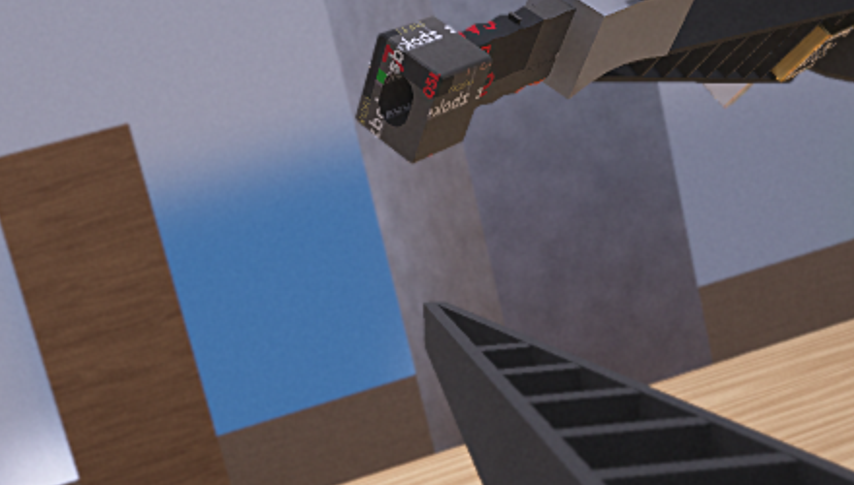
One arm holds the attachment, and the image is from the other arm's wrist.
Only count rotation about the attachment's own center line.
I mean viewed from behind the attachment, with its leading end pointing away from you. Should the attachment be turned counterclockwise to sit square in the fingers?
yes
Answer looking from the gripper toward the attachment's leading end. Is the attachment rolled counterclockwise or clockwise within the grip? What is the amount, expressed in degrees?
clockwise, 16 degrees
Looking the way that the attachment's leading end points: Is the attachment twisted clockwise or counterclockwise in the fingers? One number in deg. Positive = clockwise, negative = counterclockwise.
16
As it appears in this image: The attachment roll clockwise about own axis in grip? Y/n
no
